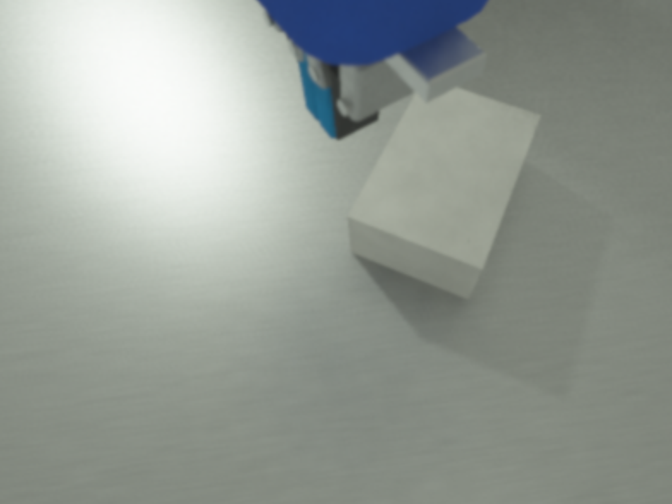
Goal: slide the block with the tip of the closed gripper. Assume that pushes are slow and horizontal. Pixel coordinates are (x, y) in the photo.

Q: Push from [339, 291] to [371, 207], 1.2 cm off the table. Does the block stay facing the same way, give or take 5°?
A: No
